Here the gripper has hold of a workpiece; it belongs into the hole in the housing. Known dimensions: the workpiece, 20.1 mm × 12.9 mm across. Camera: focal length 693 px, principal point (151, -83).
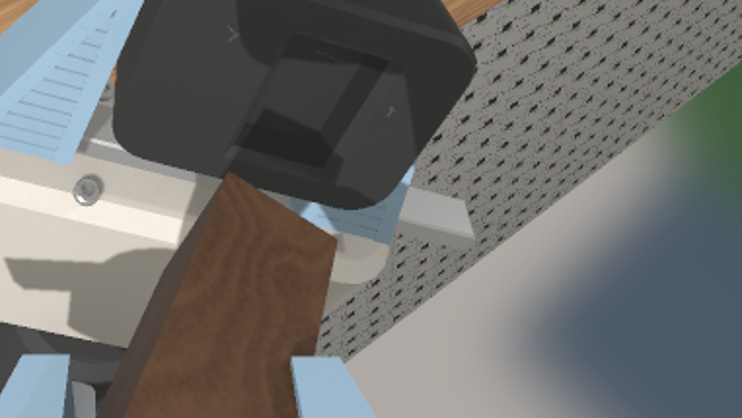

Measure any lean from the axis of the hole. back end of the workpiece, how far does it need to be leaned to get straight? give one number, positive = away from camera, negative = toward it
+8.8°
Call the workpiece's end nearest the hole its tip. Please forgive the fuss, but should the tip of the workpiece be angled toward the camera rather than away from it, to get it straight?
Yes
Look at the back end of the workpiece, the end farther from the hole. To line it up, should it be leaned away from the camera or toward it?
Away
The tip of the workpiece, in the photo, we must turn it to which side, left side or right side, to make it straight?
left
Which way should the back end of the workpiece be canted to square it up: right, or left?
It should be canted right.
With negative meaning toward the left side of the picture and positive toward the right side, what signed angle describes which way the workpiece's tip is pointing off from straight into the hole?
+20.9°
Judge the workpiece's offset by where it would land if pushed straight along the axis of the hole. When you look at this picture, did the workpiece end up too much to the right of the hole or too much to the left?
left
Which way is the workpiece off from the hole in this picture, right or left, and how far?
Left, 11 mm
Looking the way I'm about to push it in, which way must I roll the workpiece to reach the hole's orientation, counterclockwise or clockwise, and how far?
Counterclockwise, 2.1°.
